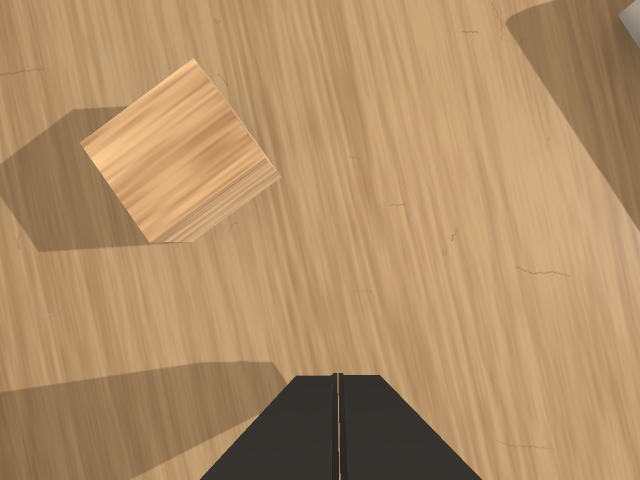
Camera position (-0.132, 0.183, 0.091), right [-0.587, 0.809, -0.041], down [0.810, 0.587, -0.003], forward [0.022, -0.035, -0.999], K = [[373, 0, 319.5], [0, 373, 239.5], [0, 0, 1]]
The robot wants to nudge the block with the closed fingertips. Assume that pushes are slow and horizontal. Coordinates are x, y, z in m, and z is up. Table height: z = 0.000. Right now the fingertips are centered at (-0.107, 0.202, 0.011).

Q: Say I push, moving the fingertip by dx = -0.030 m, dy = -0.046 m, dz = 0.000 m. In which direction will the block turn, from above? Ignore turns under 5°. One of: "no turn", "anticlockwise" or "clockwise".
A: anticlockwise

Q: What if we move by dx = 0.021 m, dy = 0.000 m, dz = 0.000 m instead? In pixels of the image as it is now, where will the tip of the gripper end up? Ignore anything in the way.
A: (280, 468)

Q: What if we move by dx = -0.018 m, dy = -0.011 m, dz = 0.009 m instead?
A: (348, 298)

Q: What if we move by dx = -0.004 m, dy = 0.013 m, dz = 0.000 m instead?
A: (400, 412)

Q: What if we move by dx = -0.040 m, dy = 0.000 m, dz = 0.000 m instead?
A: (449, 238)
